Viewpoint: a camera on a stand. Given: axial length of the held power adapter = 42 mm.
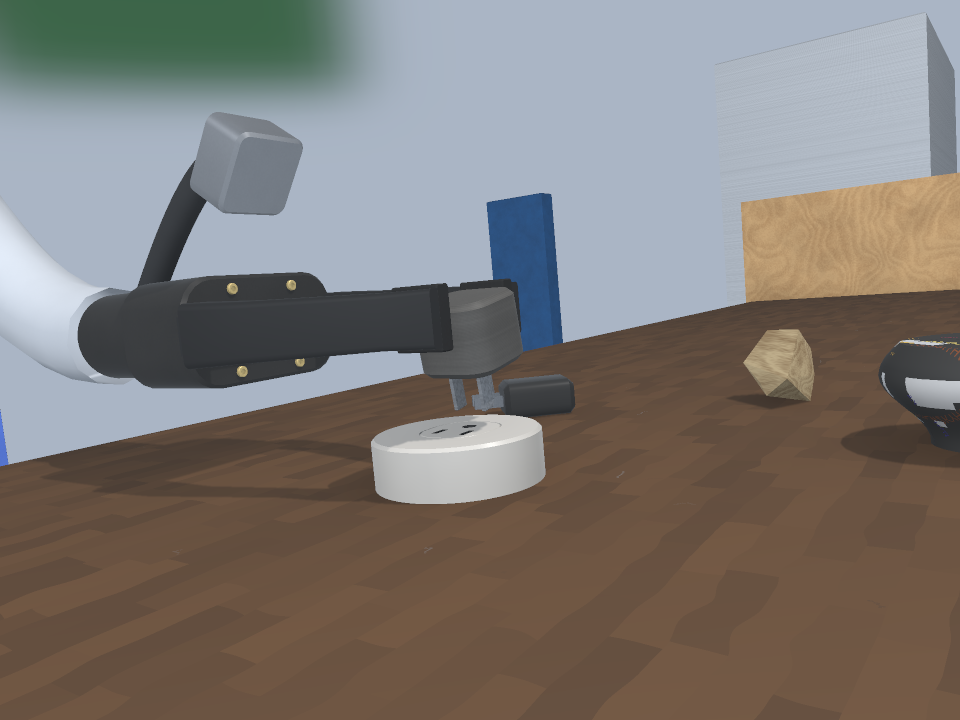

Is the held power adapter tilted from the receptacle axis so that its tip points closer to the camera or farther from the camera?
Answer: Farther

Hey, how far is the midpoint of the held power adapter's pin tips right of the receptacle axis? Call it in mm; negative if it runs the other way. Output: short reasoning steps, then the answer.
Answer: Tip at x=481, y=403, receptacle at x=460, y=429
Gap along the axis ≈ 9.0 mm
Pushed straight in, it lands at x=483, y=426
Its miss has a component of 23.2 px right
Scale that way ≈ 2.58 px/mm
Offset = 23.2 / 2.58 = 9.0 mm
Final answer: 9.0

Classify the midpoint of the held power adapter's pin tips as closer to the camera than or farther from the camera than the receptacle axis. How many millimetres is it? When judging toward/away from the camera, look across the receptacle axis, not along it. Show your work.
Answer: Tip at x=481, y=403, receptacle at x=460, y=429
Gap along the axis ≈ 9.0 mm
Pushed straight in, it lands at x=483, y=426
Its miss has a component of 0.5 px farther from the camera
Scale that way ≈ 0.47 px/mm
Offset = 0.5 / 0.47 = 1.1 mm
Final answer: 1.1 mm farther

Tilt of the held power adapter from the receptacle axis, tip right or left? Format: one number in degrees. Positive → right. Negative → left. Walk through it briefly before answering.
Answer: Tip at x=481, y=403
30 mm back along its center line: x=467, y=329
If it were straight, that would be at x=474, y=326
The difference has a component of 7.3 px left
At about 2.62 px/mm, that's 7.3 / 2.62 = 2.8 mm
Its upper end leans asin(2.8 / 30) = 5° that way, so its tip points right
Final answer: 5

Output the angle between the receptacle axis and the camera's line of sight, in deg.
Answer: 79

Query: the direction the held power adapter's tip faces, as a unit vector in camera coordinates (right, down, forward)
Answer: [0.17, 0.96, 0.24]

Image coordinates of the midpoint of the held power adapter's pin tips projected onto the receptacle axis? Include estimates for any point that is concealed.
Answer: x=458, y=406
